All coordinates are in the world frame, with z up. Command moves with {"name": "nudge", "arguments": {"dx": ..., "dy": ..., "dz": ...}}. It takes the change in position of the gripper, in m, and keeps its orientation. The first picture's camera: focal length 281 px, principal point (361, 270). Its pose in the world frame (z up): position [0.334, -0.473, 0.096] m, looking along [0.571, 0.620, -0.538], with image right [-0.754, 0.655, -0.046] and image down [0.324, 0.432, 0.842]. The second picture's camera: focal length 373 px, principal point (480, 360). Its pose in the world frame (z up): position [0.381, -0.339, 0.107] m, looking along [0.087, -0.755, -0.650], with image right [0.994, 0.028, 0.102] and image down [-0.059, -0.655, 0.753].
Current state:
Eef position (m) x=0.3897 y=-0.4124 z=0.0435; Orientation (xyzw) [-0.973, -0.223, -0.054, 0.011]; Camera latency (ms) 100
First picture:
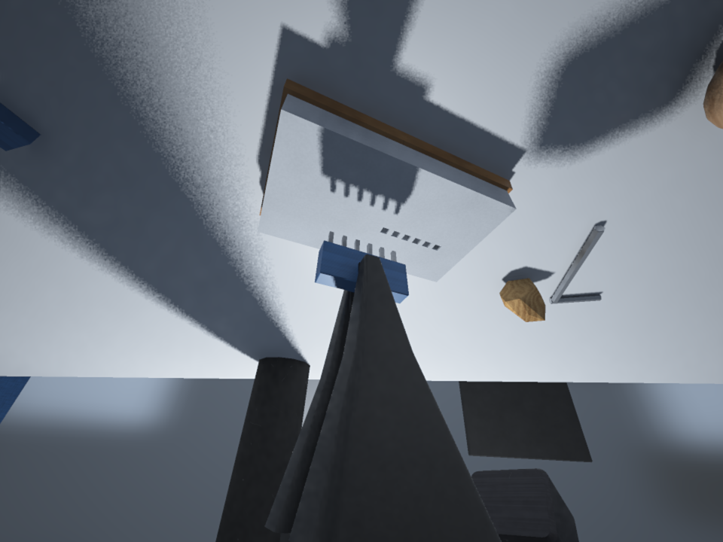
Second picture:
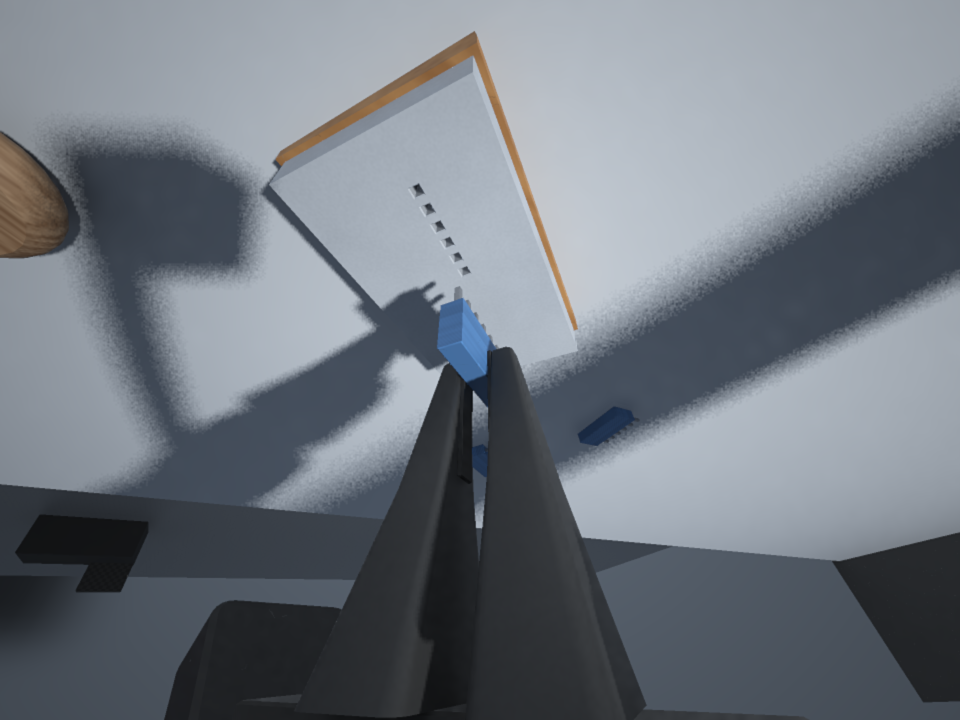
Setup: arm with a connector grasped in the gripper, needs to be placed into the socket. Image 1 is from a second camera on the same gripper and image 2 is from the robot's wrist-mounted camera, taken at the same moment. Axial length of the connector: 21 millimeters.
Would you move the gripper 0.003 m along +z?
{"name": "nudge", "arguments": {"dx": 0.0000, "dy": 0.0000, "dz": 0.0030}}

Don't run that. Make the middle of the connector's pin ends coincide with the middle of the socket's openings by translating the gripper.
{"name": "nudge", "arguments": {"dx": -0.0088, "dy": 0.0205, "dz": -0.0105}}
